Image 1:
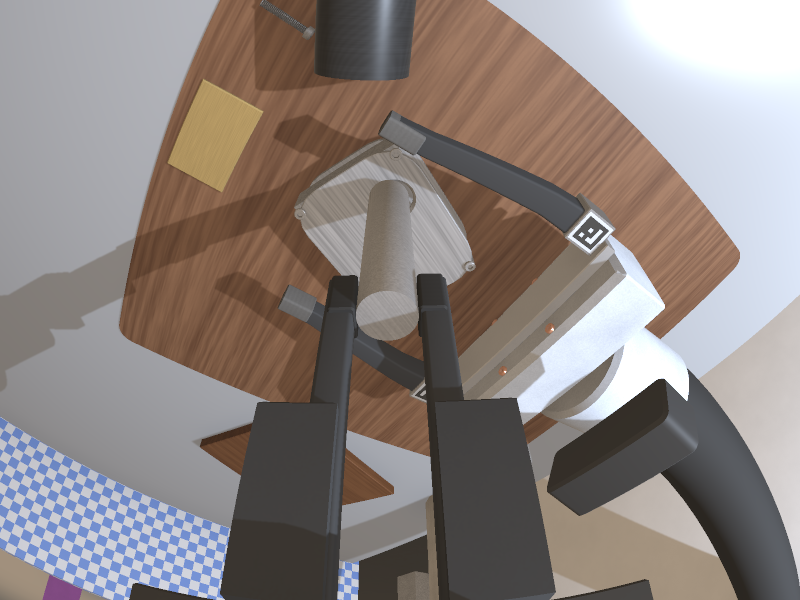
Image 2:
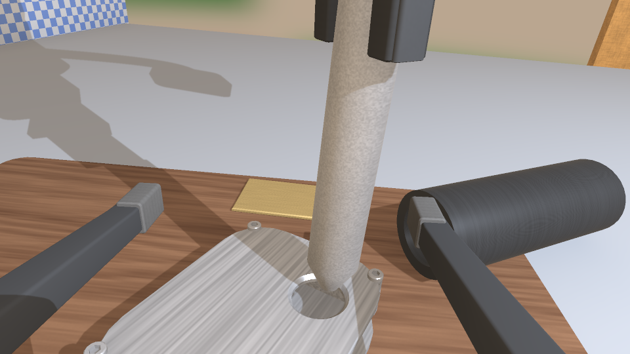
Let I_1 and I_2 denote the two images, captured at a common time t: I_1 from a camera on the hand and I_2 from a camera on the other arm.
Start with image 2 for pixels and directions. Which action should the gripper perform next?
Tilt the grasped shaft's back end 2° left, pivoting on its tip. Shift the grasped shaft 3 mm left and 5 mm closer to the camera. Then slide it straight in.
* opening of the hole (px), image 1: (393,199)
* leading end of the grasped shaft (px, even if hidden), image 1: (389,189)
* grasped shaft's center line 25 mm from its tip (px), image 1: (388,211)
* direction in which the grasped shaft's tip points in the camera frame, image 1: [-0.02, -0.59, 0.81]
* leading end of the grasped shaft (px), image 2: (329,284)
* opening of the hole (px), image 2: (318,294)
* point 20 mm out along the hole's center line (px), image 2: (322,247)
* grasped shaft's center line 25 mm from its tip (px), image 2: (338,225)
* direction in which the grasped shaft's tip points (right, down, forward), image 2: [-0.10, 0.89, 0.45]
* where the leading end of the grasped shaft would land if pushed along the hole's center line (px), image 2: (329,285)
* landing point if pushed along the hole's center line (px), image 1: (389,189)

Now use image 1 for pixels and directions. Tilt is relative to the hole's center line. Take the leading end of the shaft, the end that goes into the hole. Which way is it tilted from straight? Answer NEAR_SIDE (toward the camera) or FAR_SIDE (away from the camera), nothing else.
FAR_SIDE

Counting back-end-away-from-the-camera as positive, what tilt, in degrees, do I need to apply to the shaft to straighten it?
3 degrees
